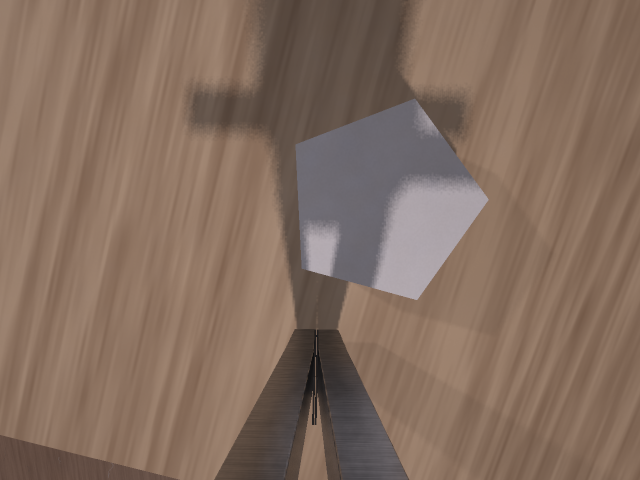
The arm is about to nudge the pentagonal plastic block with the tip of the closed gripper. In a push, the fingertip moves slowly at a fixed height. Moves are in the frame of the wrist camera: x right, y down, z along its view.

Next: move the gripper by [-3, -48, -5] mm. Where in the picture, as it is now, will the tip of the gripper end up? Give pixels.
[308, 239]

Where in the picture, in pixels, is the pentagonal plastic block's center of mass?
[375, 204]

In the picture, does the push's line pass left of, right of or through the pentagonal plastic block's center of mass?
Left of it

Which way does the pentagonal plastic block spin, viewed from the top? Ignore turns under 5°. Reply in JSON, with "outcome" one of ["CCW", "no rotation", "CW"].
{"outcome": "CW"}

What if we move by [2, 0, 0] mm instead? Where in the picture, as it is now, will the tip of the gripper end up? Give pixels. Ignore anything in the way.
[321, 347]

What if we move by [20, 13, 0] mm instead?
[361, 375]

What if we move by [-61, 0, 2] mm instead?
[180, 345]
